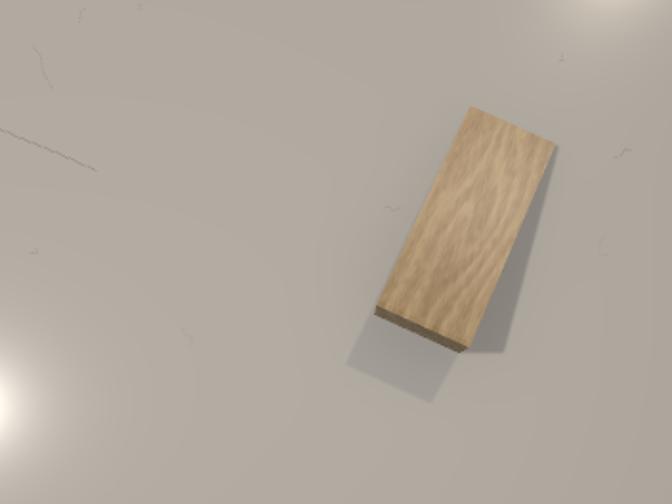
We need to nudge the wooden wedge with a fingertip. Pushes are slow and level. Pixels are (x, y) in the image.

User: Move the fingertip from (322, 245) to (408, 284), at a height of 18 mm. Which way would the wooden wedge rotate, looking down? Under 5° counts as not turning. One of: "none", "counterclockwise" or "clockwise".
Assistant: counterclockwise

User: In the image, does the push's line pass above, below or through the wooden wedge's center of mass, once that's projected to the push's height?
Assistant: Below it

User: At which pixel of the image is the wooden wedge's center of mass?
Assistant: (454, 252)

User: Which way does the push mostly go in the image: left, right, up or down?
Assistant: right
